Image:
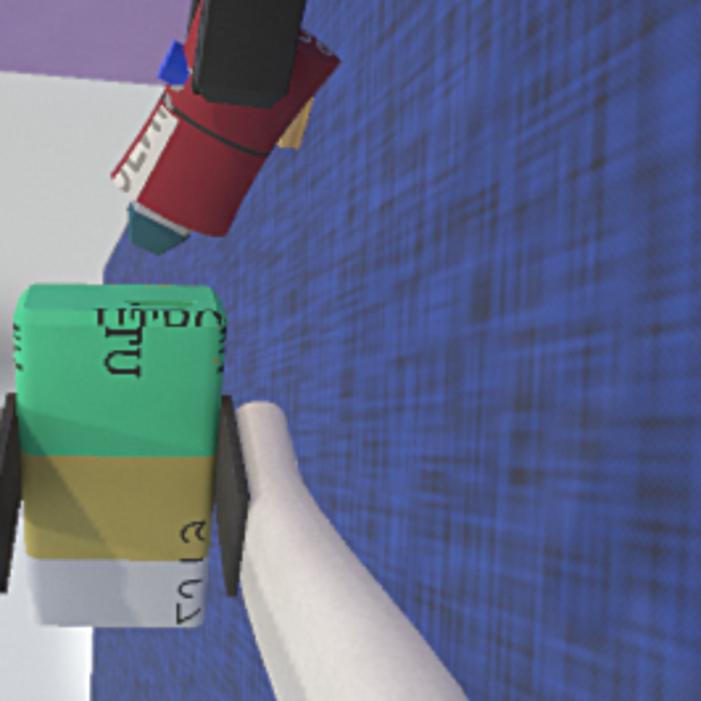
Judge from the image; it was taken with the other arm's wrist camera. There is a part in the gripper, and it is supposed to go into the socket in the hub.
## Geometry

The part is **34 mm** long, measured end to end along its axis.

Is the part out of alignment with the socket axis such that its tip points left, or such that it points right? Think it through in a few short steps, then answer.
Tip at (145, 247)
20 mm back along its center line: (215, 126)
If it were straight, that would be at (149, 92)
The difference has a component of 66.9 px right
At about 7.97 px/mm, that's 66.9 / 7.97 = 8.4 mm
Its tail end leans asin(8.4 / 20) = 25° that way, so its tip points left
Answer: left
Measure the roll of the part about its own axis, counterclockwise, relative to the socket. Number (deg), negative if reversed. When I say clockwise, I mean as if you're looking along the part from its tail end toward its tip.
-4
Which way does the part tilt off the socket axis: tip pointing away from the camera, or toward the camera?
away
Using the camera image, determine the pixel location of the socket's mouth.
(160, 302)
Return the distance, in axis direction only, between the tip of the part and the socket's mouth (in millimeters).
6.9 mm
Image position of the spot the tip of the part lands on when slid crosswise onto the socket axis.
(162, 254)
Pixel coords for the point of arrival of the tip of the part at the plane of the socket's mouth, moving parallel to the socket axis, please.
(143, 295)
